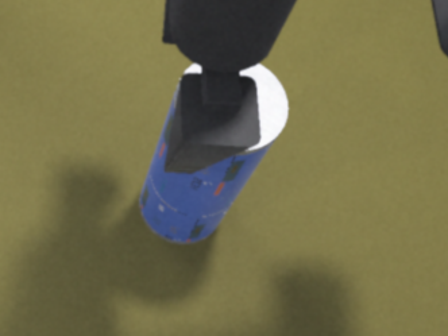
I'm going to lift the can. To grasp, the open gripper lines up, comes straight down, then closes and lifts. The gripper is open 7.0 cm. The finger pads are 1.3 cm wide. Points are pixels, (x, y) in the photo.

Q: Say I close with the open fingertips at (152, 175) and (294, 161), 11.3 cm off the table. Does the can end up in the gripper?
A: No
